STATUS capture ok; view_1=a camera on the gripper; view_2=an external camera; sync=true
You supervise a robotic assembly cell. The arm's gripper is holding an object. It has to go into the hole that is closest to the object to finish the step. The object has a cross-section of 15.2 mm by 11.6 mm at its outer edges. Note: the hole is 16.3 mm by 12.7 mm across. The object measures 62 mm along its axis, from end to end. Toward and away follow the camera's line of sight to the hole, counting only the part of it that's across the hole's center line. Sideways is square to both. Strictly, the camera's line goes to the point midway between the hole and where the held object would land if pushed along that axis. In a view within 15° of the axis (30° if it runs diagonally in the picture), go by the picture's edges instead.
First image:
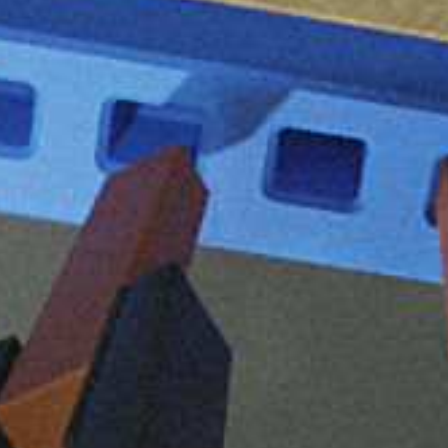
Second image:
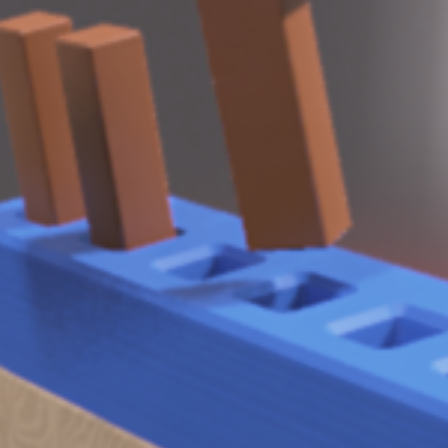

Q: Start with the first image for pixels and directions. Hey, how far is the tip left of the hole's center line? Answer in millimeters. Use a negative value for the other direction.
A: -3.6
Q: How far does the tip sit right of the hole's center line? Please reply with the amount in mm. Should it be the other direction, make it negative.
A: 3.6
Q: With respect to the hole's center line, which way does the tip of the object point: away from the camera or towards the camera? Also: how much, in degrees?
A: Away, 2°
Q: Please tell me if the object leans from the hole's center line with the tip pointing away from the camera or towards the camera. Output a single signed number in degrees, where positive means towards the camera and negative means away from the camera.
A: -2
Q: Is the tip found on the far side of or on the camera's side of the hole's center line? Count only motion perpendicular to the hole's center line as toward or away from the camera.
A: Far side
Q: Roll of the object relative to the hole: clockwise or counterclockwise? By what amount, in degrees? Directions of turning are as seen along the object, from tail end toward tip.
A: Counterclockwise, 37°
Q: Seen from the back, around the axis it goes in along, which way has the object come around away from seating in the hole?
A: Counterclockwise
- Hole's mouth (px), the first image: (152, 141)
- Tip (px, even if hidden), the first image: (158, 185)
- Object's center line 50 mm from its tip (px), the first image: (89, 365)
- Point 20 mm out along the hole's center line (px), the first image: (129, 199)
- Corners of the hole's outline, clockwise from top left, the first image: (111, 101), (203, 117), (193, 180), (102, 165)
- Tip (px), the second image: (299, 240)
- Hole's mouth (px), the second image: (294, 291)
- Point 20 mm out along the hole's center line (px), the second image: (276, 179)
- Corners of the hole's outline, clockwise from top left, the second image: (237, 293), (301, 273), (352, 290), (286, 311)
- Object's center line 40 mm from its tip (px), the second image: (255, 16)
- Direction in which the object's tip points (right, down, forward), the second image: [0.24, 0.94, 0.24]
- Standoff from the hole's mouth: 7.6 mm
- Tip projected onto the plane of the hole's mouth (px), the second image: (306, 282)
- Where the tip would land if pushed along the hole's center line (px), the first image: (165, 164)
